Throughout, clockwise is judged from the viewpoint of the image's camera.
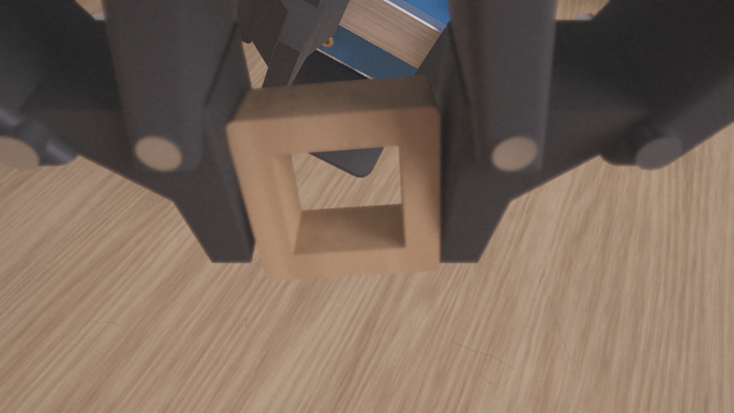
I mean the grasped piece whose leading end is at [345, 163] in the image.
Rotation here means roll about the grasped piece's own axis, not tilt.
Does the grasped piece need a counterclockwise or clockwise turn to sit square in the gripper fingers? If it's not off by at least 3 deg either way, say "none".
clockwise
